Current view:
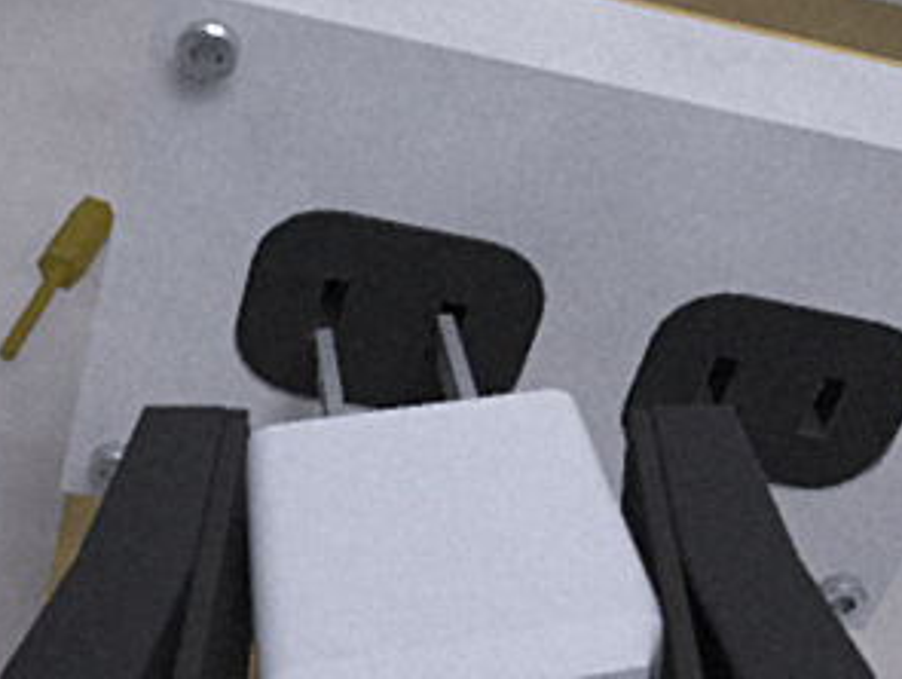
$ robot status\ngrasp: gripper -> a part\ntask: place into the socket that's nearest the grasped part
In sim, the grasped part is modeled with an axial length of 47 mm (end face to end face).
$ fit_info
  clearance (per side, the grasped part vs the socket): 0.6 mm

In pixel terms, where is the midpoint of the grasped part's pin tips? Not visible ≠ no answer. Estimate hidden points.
(384, 345)
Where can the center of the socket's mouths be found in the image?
(388, 321)
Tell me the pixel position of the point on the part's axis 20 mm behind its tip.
(415, 483)
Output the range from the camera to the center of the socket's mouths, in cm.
14.4 cm
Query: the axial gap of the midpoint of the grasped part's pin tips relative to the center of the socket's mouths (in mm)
1.4
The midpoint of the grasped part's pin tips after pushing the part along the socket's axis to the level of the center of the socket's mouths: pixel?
(384, 336)
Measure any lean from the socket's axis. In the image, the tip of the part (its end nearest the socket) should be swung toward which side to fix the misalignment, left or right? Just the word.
right
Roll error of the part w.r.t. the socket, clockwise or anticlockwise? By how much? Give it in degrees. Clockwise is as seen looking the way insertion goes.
15° anticlockwise
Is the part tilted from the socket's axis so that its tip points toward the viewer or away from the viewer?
Away
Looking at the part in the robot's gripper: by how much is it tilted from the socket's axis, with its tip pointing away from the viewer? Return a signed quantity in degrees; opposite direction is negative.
4
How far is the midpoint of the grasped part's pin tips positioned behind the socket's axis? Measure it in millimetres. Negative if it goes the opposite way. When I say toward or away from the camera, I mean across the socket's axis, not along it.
1.9
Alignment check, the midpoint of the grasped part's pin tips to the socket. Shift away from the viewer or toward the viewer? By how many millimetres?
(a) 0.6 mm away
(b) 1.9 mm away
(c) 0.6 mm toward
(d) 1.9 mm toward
d
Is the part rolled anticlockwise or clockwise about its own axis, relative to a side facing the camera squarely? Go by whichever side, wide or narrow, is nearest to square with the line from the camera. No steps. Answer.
Clockwise
